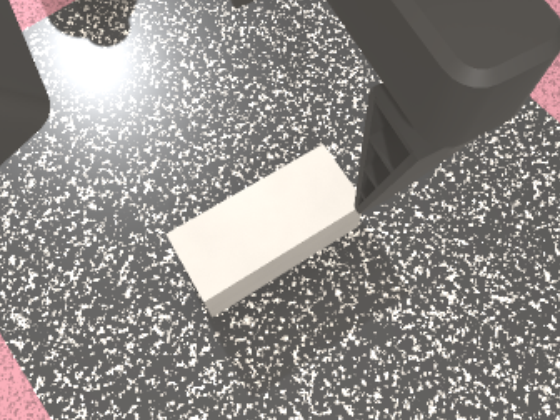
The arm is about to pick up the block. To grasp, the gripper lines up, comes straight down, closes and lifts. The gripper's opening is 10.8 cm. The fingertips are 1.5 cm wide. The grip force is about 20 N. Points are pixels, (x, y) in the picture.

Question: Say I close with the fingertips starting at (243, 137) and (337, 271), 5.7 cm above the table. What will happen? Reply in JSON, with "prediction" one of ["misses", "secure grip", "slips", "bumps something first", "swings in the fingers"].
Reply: {"prediction": "misses"}
